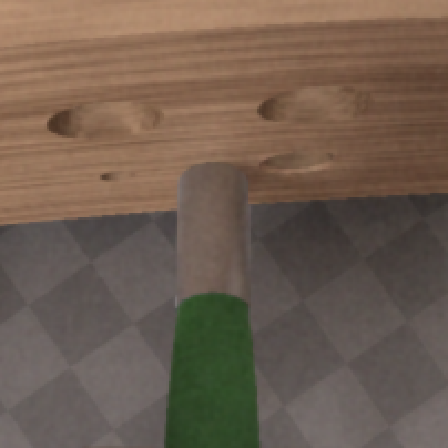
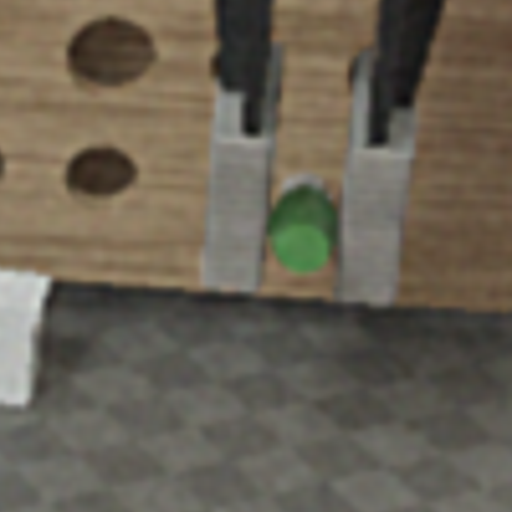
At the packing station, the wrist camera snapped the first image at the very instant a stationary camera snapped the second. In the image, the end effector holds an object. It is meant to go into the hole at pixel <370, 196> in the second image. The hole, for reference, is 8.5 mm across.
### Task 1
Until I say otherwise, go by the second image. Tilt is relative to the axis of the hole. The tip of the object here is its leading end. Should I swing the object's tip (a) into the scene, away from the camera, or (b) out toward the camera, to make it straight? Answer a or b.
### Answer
b
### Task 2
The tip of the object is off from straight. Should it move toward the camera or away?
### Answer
toward
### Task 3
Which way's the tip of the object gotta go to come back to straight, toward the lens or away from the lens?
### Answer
Toward
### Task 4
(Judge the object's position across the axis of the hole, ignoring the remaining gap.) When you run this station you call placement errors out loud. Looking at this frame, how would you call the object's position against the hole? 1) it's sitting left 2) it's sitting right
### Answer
1
